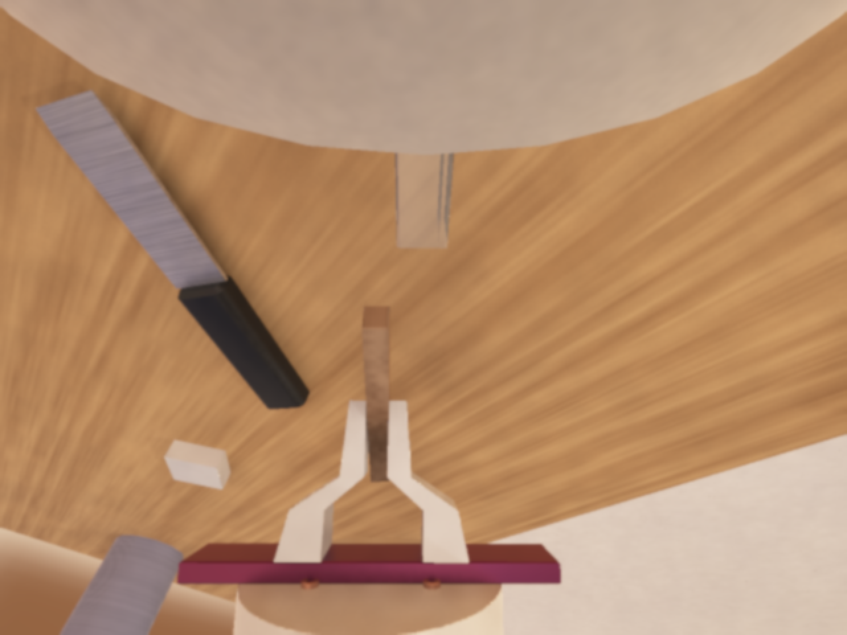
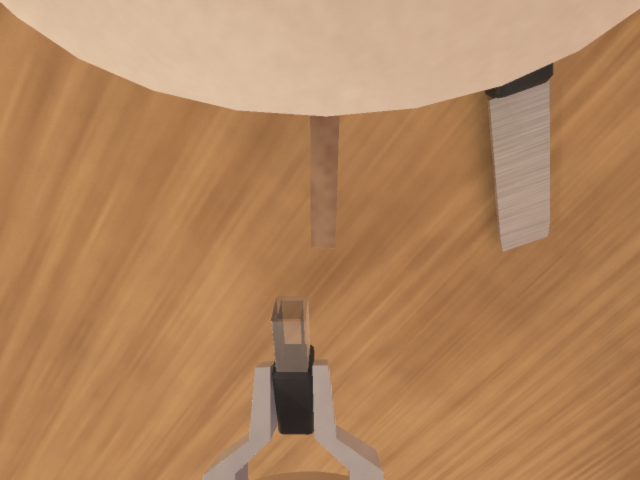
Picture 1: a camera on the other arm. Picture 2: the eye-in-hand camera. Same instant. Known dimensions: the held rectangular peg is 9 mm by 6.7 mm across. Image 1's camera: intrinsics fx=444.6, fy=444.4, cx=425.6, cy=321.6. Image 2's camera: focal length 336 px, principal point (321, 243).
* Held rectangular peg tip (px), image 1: (376, 316)
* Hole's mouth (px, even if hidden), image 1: (421, 231)
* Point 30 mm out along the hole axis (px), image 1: (418, 330)
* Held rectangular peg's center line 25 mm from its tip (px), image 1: (377, 380)
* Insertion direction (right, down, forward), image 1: [0.03, -0.74, -0.67]
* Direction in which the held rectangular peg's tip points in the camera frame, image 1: [0.06, -0.74, -0.67]
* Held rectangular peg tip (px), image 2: (323, 241)
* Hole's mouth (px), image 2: (290, 308)
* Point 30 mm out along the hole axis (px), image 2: (284, 222)
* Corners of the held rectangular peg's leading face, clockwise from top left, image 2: (312, 234), (335, 235), (335, 249), (310, 248)
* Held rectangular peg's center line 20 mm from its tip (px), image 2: (324, 172)
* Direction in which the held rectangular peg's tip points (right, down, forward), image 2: [-0.01, 0.89, 0.45]
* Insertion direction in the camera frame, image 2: [0.01, 0.89, 0.45]
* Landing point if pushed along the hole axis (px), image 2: (324, 309)
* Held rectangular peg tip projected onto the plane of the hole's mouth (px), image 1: (371, 233)
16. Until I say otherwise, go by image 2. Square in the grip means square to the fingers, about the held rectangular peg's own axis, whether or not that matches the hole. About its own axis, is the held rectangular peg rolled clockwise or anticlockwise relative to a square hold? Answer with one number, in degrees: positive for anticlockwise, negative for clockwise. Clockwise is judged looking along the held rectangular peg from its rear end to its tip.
-2
